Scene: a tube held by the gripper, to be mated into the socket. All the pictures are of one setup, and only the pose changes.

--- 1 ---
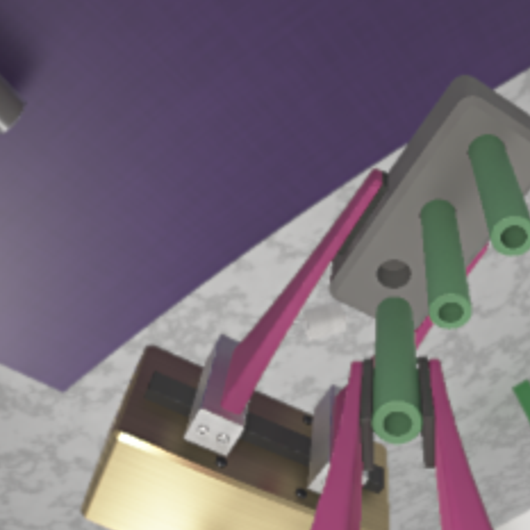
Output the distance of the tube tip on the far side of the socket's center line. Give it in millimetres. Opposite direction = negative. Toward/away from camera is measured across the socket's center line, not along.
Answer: -1.7
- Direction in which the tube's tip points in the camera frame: [-0.02, -0.46, 0.89]

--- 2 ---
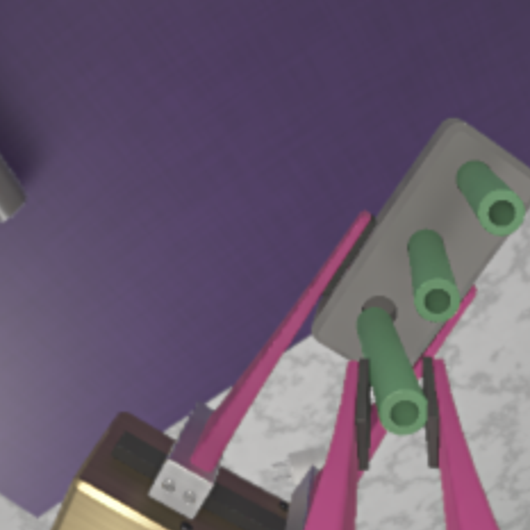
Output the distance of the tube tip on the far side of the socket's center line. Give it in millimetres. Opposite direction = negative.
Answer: -0.6
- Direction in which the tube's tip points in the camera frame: [-0.14, -0.37, 0.92]

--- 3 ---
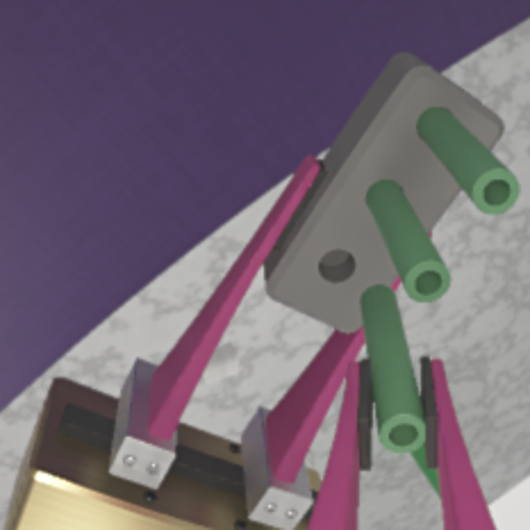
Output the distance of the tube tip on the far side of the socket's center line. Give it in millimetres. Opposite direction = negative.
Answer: 8.3
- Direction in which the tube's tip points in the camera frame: [-0.12, -0.55, 0.82]

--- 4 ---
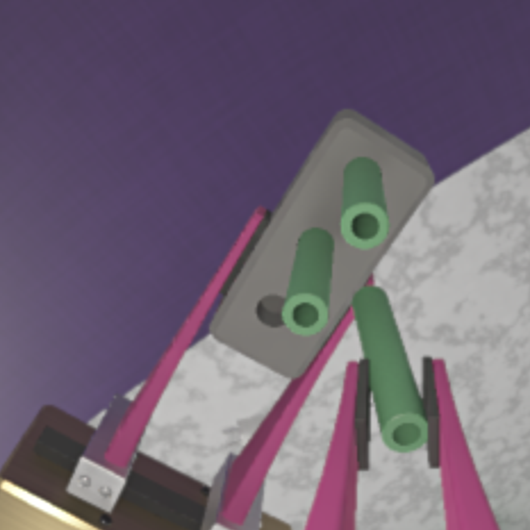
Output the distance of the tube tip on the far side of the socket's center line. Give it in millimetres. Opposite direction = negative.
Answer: -11.2
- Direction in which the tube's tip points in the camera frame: [-0.16, -0.55, 0.82]
